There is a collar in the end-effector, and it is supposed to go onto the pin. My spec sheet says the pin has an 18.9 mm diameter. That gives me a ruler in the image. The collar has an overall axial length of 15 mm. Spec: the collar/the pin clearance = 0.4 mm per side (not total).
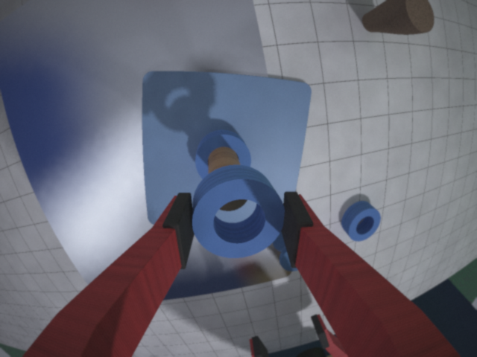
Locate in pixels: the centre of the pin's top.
[229, 193]
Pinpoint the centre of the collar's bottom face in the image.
[234, 203]
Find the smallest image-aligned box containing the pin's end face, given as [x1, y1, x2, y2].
[208, 174, 249, 211]
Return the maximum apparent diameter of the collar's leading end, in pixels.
82 px
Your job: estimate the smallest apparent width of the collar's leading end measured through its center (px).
71 px
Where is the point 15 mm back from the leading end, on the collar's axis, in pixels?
[239, 222]
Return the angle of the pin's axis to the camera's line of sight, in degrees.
27 degrees
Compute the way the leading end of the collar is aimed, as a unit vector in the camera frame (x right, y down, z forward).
[-0.15, -0.38, 0.91]
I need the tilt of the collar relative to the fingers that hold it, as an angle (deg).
8 degrees
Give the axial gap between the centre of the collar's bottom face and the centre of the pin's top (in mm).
8.8 mm
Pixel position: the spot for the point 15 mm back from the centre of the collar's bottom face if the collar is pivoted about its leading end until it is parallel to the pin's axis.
[238, 222]
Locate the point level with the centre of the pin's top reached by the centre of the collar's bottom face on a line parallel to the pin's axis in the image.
[232, 194]
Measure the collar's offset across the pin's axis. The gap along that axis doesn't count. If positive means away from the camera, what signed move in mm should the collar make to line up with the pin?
-0.8 mm
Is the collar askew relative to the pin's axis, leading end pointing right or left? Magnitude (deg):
left, 2 degrees
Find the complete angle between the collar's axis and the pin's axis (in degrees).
2 degrees
